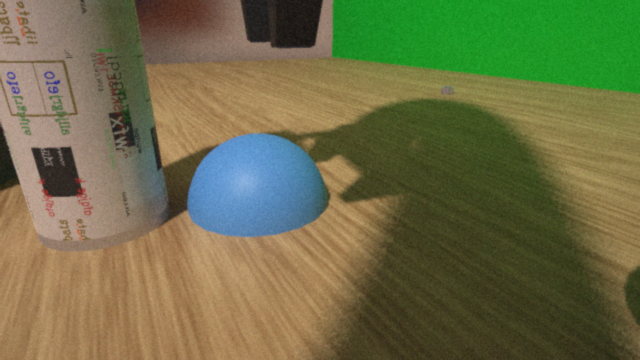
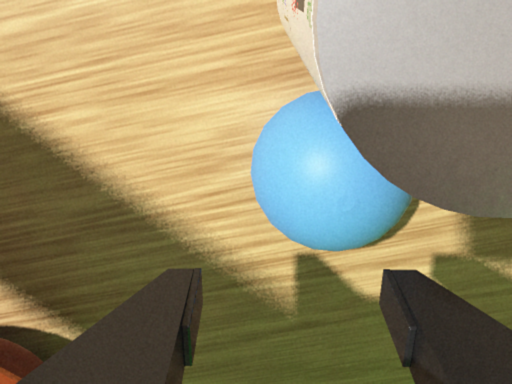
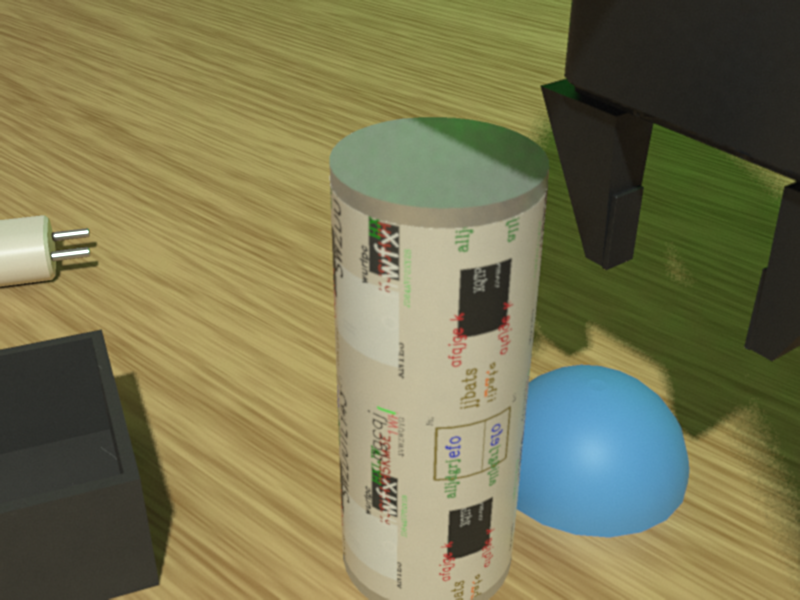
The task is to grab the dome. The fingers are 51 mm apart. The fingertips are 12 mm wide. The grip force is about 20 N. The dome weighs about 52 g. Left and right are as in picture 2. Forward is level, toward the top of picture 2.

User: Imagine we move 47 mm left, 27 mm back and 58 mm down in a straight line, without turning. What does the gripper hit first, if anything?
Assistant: Nothing
